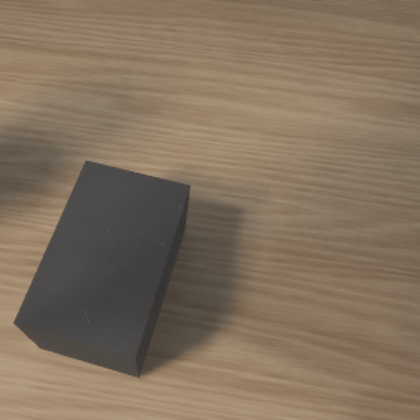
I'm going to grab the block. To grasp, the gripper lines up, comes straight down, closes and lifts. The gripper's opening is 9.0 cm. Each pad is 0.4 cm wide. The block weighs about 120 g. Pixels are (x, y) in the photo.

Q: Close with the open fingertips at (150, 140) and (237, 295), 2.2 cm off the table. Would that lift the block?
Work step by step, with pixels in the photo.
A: Way in: clear.
The fingers overlap it by 1.5 cm from their tips.
They meet a corner or a slope.
That's too steep for friction to hold.
Answer: No.
